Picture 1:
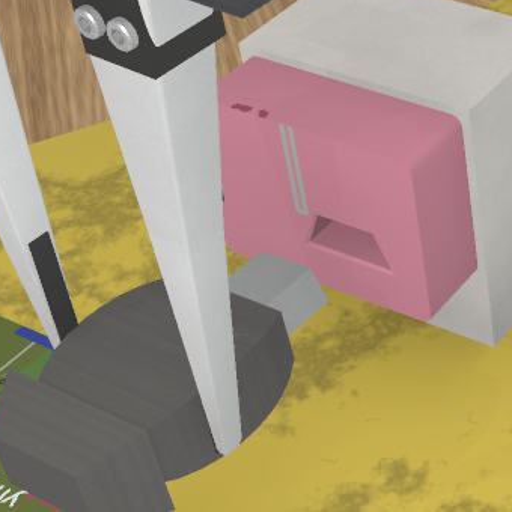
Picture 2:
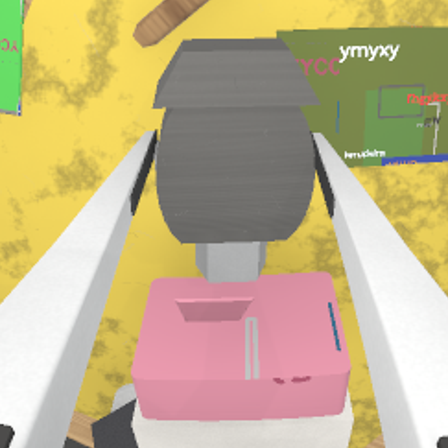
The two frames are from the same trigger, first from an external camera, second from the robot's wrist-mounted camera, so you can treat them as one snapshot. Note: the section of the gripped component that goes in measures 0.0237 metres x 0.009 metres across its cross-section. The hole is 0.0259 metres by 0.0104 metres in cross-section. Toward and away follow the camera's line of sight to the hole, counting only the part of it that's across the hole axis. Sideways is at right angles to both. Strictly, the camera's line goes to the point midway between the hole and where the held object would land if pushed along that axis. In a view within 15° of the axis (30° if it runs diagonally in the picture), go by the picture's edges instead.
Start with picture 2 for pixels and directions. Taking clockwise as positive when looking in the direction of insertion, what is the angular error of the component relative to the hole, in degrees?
-4.6°
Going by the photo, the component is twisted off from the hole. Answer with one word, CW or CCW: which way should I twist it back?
CW
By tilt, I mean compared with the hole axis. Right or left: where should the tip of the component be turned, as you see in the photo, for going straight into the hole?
right
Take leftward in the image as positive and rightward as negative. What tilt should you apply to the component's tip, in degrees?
-3.8°
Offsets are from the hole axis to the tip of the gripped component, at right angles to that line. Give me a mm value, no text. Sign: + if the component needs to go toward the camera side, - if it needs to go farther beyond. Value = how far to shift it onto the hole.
1.6
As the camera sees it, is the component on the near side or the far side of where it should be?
the far side
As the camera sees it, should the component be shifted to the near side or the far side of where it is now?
the near side
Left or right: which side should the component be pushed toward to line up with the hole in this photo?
left
